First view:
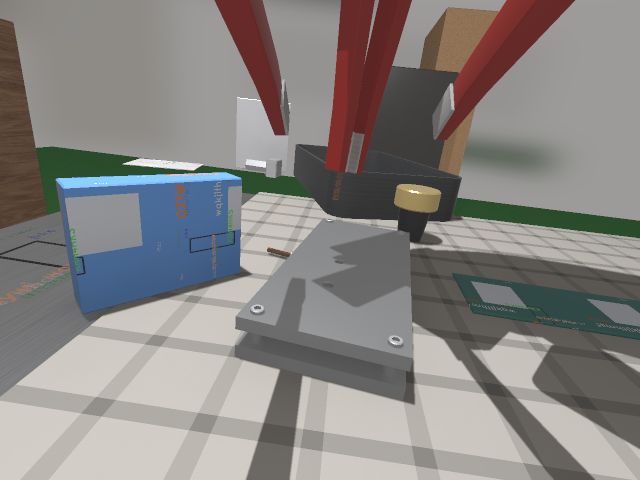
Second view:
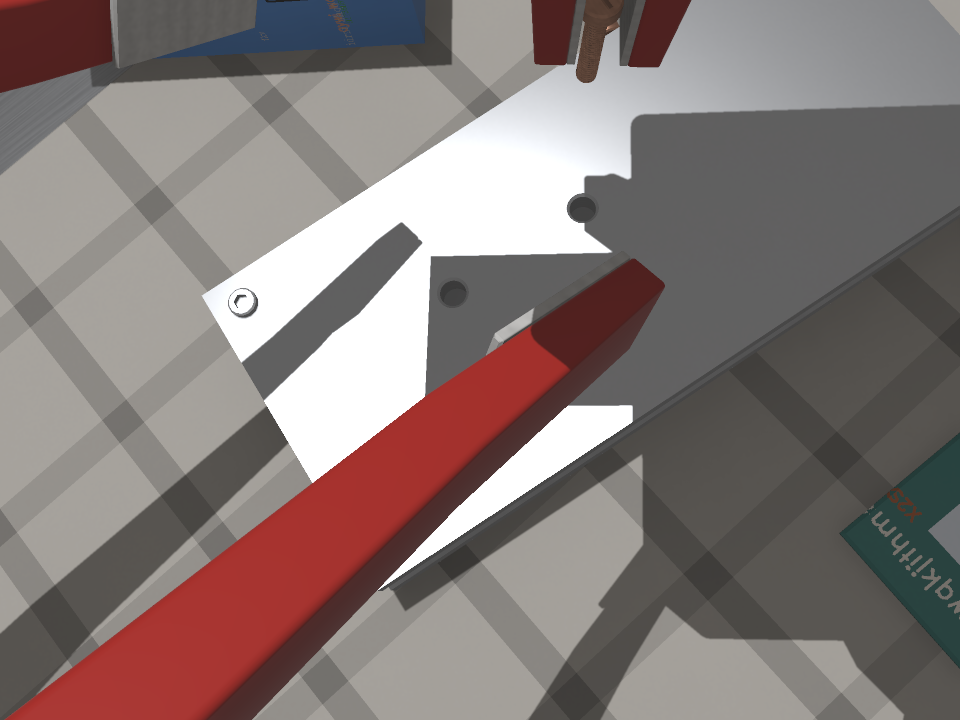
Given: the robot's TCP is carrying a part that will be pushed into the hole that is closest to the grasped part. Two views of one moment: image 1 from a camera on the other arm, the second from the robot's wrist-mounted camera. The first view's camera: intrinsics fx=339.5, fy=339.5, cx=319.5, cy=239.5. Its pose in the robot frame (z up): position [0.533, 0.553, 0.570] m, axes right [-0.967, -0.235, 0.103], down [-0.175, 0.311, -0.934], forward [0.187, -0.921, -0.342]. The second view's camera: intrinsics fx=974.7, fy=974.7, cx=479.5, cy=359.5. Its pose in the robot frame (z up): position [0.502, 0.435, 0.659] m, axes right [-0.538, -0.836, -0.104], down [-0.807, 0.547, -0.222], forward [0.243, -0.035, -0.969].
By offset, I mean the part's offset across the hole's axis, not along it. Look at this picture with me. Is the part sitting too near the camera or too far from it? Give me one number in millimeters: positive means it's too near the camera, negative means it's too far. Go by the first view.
-6.1 mm

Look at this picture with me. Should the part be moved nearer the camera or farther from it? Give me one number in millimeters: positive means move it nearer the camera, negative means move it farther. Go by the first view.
+6.1 mm

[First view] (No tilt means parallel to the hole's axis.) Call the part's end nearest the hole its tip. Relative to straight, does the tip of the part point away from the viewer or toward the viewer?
toward

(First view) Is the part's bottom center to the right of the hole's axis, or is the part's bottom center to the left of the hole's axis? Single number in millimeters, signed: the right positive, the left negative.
-5.8

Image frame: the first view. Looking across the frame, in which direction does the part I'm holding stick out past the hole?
To the left.

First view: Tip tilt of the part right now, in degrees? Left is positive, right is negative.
+4°

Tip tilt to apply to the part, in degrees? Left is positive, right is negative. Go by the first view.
-4°
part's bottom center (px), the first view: (335, 199)
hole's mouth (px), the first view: (339, 261)
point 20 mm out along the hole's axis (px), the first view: (344, 222)
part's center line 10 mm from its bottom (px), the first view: (339, 178)
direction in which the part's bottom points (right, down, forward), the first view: [-0.17, 0.95, 0.27]
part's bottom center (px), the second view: (586, 74)
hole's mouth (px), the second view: (582, 208)
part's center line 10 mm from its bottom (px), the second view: (593, 35)
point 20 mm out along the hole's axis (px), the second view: (582, 157)
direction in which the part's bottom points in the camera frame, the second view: [0.00, 0.22, 0.97]
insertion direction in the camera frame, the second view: [0.10, 0.22, 0.97]
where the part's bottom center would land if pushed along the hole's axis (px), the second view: (585, 161)
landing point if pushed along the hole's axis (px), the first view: (328, 255)
